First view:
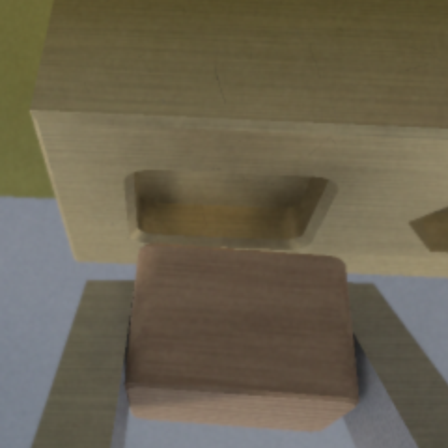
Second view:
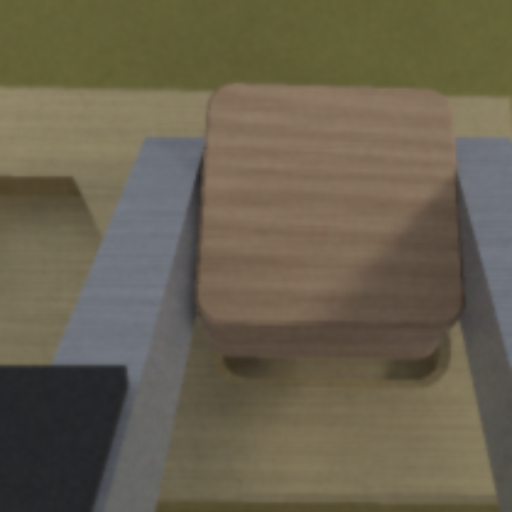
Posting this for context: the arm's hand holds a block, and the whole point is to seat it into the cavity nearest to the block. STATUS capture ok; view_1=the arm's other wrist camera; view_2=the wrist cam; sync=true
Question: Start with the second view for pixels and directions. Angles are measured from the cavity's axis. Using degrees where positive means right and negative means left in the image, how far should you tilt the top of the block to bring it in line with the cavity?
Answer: -2°
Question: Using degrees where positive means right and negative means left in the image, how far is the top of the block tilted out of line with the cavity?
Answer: 2°
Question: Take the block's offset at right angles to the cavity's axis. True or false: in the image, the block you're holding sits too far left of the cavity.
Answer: True
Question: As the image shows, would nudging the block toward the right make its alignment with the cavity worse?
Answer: No
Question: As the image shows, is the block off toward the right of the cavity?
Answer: No
